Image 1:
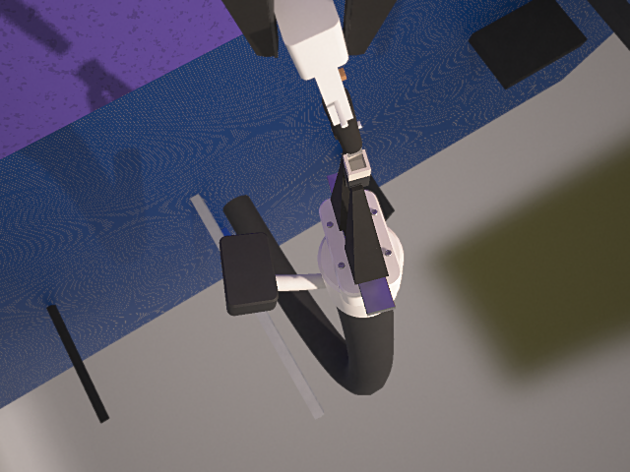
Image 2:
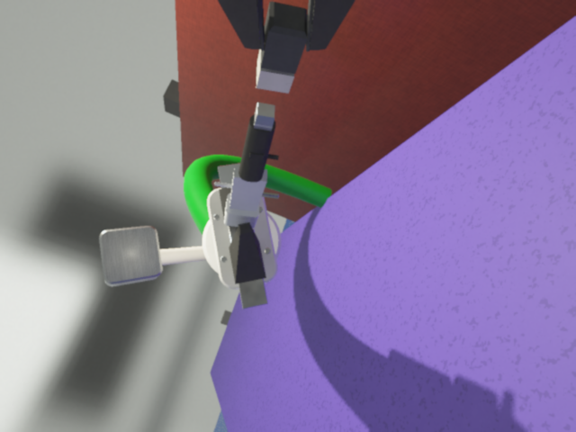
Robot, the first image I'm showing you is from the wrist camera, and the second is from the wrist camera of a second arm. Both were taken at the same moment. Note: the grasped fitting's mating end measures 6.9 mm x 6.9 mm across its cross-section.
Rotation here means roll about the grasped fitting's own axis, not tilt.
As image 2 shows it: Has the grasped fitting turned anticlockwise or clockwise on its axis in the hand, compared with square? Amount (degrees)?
clockwise, 16.0°
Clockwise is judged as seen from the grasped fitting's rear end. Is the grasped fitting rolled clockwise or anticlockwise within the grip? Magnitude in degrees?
anticlockwise, 16.0°
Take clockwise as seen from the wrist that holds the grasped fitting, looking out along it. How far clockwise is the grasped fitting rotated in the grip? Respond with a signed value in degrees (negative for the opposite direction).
-16.0
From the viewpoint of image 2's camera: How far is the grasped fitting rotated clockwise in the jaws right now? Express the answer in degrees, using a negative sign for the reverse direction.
16.0
